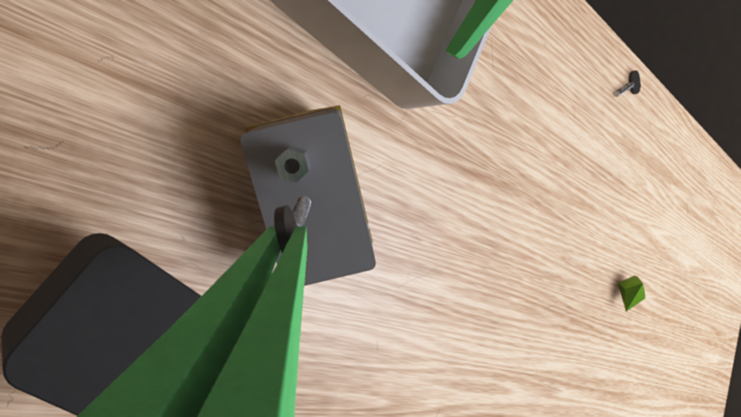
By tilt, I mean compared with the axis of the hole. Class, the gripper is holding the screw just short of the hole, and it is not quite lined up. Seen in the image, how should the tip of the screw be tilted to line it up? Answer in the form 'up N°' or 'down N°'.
down 5°
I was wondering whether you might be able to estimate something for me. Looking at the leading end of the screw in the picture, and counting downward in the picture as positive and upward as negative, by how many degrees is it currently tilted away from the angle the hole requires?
-5°
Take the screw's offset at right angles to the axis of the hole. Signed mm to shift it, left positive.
3.8 mm
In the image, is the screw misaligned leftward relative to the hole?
No
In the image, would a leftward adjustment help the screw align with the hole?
Yes
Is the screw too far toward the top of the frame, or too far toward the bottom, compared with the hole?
Too far toward the bottom
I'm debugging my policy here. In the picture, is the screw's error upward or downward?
Downward
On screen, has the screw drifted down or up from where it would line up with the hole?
Down
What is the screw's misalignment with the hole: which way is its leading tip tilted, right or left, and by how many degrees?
Right, 4 degrees
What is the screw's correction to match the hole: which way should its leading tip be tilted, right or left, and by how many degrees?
Left, 4 degrees
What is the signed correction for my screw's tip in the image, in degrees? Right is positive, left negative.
-4°
